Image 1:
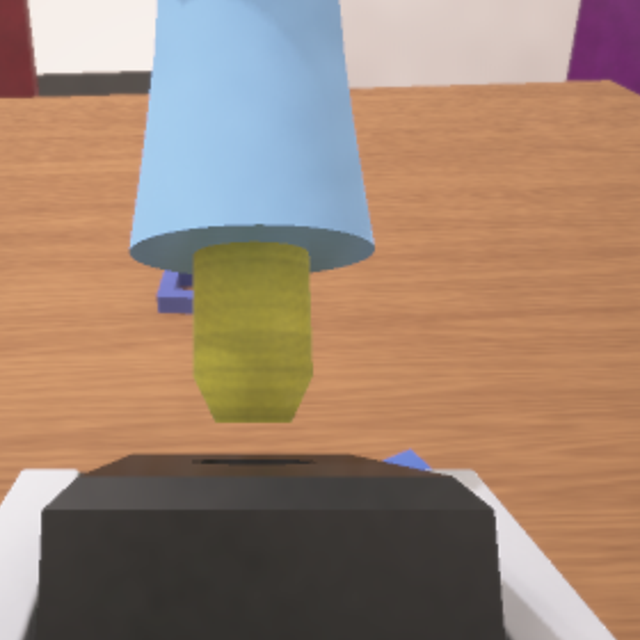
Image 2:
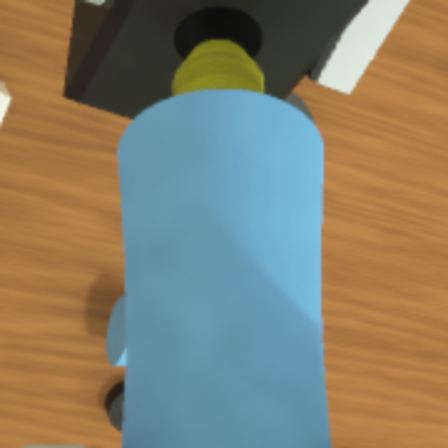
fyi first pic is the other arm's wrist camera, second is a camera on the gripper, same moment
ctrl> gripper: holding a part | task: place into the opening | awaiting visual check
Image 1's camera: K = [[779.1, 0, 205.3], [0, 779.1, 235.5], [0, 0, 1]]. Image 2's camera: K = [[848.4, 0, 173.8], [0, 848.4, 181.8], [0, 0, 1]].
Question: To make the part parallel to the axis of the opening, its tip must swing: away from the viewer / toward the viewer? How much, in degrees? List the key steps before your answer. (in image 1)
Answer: If it were straight, the part would be seen about 90° from end-on
It's seen about 90° from end-on
Its back end leans 90 - 90 = 0°
Answer: 0°
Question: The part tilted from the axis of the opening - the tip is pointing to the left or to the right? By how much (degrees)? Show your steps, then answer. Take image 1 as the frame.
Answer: Tip at x=253, y=422
30 mm back along its center line: x=249, y=147
If it were straight, that would be at x=249, y=147
The difference has a component of 0.1 px to the left
At about 8.94 px/mm, that's 0.1 / 8.94 = 0.0 mm
Its back end leans asin(0.0 / 30) = 0° that way
Answer: 0°
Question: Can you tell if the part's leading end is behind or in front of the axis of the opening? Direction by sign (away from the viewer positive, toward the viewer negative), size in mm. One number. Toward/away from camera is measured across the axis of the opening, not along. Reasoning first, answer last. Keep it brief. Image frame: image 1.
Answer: Image 1: tip at x=253, y=422, opening at x=253, y=461
Image 2: tip at x=217, y=59, opening at x=218, y=40
Let g be the gap along the axis, d the offset away from image 1's camera, and s the offset to the right in image 1
s ≈ 0.1 mm
In image 1 it looks 3.9 mm out along the axis: 1.0 g + 0.05 d = 3.9
In image 2 it looks 2.7 mm out along the axis: 0.7 g + 0.61 d - 0.38 s = 2.7
Solving: g = 3.9 mm, d = 0.0 mm
Answer: 0.0
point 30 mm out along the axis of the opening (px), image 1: x=249, y=180
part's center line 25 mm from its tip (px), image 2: x=220, y=205
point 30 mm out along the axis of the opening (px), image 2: x=221, y=213
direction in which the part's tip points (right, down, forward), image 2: [0.02, -0.80, 0.59]
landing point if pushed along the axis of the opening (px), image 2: x=217, y=40
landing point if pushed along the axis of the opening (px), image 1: x=254, y=461
